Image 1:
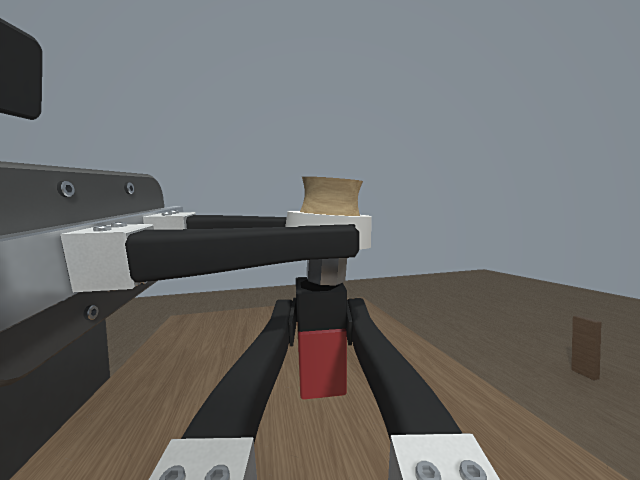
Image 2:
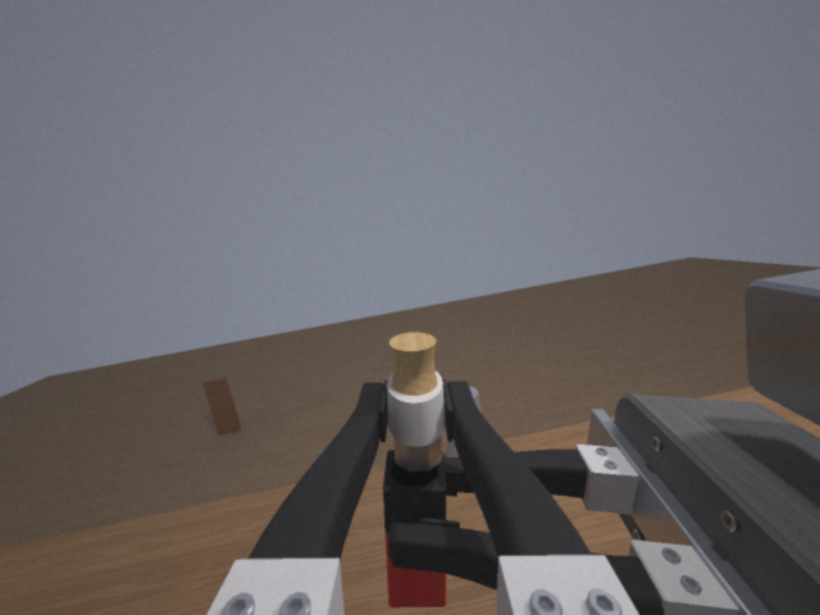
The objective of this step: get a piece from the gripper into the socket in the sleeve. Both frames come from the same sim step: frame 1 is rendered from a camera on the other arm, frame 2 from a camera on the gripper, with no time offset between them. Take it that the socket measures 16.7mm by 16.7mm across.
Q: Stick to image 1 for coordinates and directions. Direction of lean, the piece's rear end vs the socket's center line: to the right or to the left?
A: Right
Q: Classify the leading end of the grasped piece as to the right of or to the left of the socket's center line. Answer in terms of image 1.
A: Right
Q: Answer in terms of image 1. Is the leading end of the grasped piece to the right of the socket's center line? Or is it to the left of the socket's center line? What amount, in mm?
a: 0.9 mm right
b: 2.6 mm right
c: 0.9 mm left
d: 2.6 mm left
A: b
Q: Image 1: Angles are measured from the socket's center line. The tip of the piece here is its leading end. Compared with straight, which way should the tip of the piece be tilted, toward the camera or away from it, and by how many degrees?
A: Away from the camera, 2°
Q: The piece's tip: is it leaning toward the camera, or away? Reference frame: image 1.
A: toward
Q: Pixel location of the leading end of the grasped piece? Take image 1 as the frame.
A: [325, 279]
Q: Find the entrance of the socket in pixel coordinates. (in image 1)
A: [319, 283]
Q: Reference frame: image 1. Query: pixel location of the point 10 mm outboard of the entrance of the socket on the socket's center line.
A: [319, 262]
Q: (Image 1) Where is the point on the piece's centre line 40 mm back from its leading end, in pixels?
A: [332, 186]
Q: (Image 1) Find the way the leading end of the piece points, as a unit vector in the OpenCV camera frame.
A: [-0.07, 0.98, 0.16]
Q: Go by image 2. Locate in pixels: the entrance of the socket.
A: [414, 468]
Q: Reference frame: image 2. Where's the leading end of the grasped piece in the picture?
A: [418, 457]
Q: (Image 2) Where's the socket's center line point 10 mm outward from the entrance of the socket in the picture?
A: [414, 443]
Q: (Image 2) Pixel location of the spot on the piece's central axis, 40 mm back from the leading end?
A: [413, 349]
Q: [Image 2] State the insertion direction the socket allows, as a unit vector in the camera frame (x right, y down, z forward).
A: [0.02, 0.97, 0.23]
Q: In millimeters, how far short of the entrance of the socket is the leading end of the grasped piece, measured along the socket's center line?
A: 2.5 mm
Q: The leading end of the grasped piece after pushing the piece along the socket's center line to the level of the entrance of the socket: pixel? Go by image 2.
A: [418, 463]
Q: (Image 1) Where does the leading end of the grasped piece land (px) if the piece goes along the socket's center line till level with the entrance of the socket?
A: [325, 284]
